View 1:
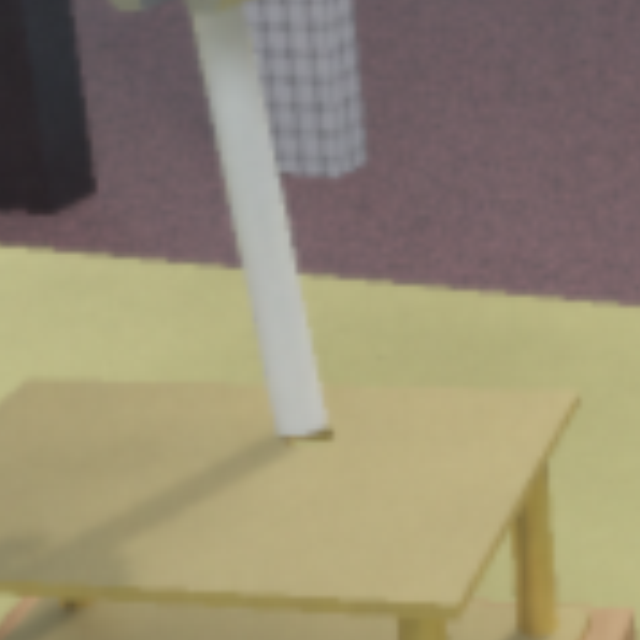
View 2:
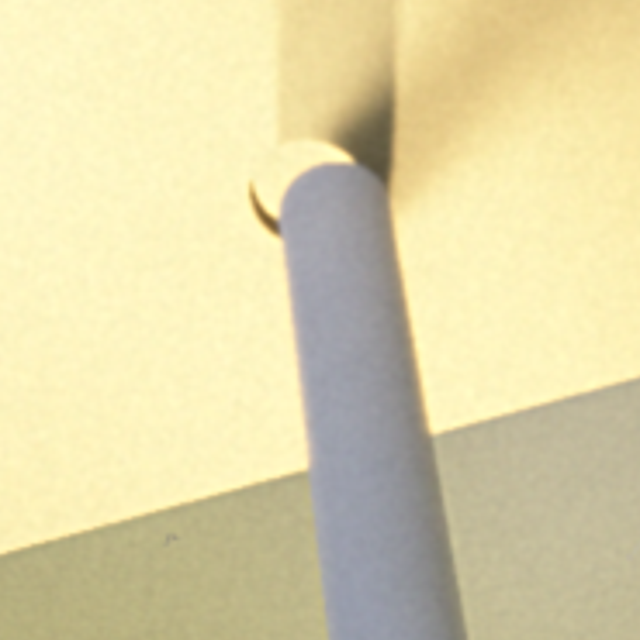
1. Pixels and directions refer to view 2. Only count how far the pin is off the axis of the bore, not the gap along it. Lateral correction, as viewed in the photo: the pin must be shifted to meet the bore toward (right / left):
Left
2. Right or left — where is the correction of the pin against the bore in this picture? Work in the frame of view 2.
Left
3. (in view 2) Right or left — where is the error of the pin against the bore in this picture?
Right
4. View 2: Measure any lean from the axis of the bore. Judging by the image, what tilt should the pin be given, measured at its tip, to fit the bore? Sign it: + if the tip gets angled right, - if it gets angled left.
7°
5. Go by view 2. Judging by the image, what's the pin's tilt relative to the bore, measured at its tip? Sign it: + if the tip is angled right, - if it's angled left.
-7°
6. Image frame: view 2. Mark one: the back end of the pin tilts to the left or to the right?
right
